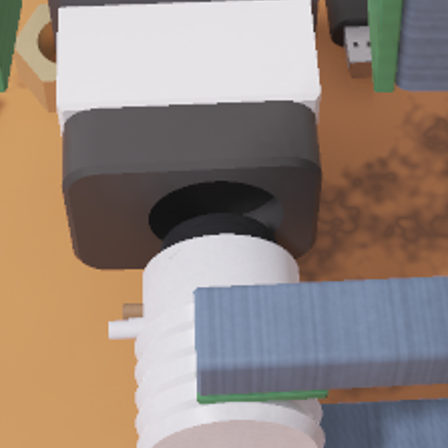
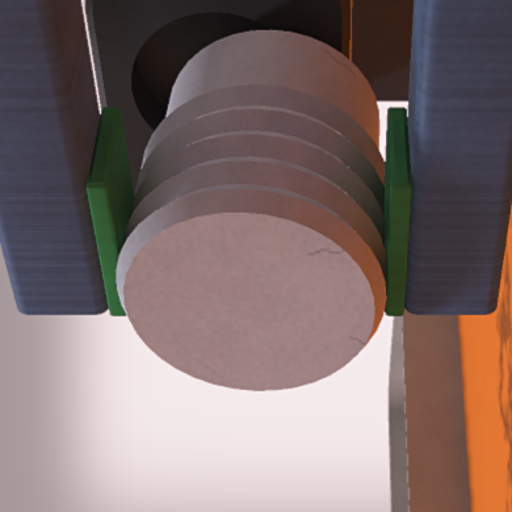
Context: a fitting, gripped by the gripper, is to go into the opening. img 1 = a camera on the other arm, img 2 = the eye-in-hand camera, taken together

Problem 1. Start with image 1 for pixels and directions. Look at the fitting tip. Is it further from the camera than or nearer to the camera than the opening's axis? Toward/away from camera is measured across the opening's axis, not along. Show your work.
Image 1: tip at (218, 245), opening at (216, 218)
Image 2: tip at (278, 89), opening at (219, 89)
Let g be the gap along the axis, d the offset away from image 1's camera, and s the offset to the right in image 1
s ≈ 0.2 mm
In image 1 it looks 5.2 mm out along the axis: 0.85 g + 0.52 d = 5.2
In image 2 it looks 8.6 mm across the axis (right is positive): 0.99 d - 0.17 s = 8.6
Solving: g = 0.8 mm, d = 8.7 mm
So: further
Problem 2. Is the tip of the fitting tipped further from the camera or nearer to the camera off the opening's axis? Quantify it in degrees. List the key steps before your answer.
If it were straight, the fitting would be seen about 60° from end-on
It's seen about 56° from end-on
Its rear end leans 60 - 56 = 4° nearer to the camera, so its tip points further from the camera
So: further, 4°
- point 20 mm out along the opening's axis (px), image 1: (221, 312)
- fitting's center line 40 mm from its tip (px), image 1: (230, 434)
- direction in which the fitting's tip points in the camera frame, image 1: [-0.07, -0.79, 0.61]
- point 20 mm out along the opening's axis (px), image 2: (210, 176)
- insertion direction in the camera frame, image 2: [0.00, -0.74, 0.68]
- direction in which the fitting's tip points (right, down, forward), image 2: [0.05, -0.73, 0.68]
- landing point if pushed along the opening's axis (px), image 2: (279, 86)
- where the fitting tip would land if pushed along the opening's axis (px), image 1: (218, 241)
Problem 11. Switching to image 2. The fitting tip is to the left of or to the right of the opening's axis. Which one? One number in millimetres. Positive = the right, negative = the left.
8.7
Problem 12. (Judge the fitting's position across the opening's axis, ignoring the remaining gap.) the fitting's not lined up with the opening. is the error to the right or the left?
to the right
